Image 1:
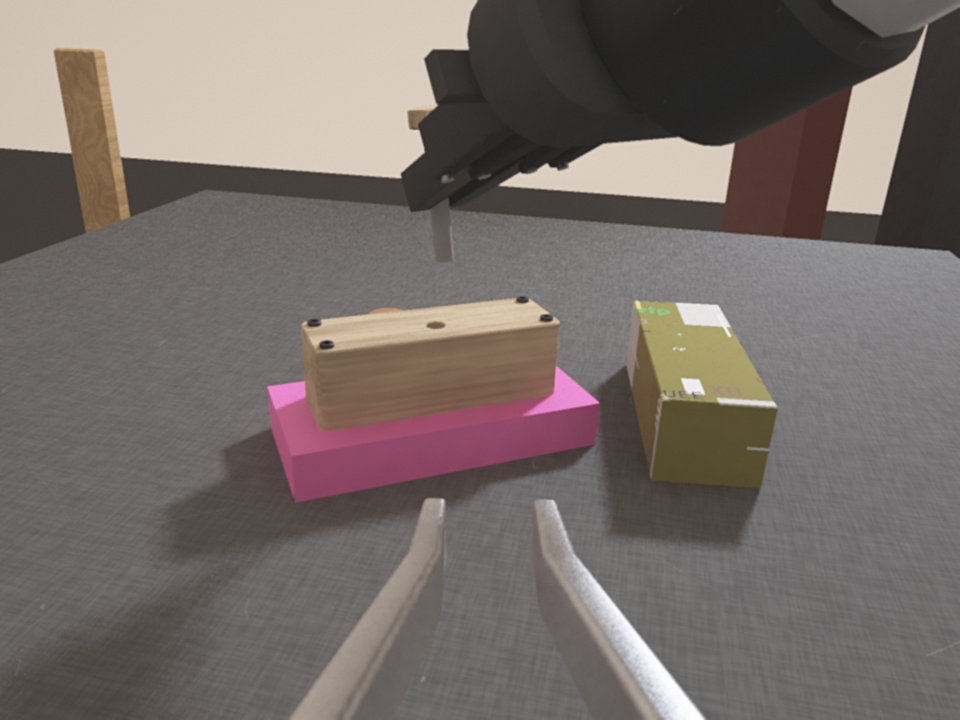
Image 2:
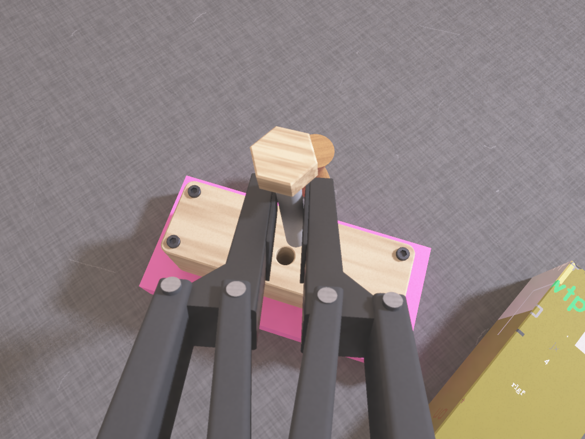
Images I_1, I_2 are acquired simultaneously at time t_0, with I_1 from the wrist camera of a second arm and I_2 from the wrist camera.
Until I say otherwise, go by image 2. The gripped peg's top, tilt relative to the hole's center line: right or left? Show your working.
Lower end at (296, 237)
50 mm back along its center line: (286, 174)
If it were straight, that would be at (299, 185)
The difference has a component of 13.7 px left
At about 3.57 px/mm, that's 13.7 / 3.57 = 3.8 mm
Its top leans asin(3.8 / 50) = 4° that way, so its lower end points right
Answer: Left
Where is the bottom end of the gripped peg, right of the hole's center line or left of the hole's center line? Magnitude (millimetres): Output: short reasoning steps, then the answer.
Lower end at (296, 237), hole at (285, 255)
Gap along the axis ≈ 28.5 mm
Pushed straight in, it lands at (294, 256)
Its miss has a component of 9.7 px right
Scale that way ≈ 2.29 px/mm
Offset = 9.7 / 2.29 = 4.2 mm
Answer: Right, 4.2 mm
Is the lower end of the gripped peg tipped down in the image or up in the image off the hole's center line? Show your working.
Lower end at (296, 237)
50 mm back along its center line: (286, 174)
If it were straight, that would be at (299, 185)
The difference has a component of 11.6 px up in the image
At about 3.27 px/mm, that's 11.6 / 3.27 = 3.5 mm
Its top leans asin(3.5 / 50) = 4° that way, so its lower end points down in the image
Answer: Down
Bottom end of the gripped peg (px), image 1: (444, 259)
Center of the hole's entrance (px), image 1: (435, 325)
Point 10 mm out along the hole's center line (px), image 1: (435, 303)
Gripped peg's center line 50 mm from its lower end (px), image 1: (432, 136)
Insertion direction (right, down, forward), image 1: [-0.03, 0.91, 0.40]
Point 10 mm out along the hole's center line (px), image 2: (285, 249)
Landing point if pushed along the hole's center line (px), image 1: (443, 323)
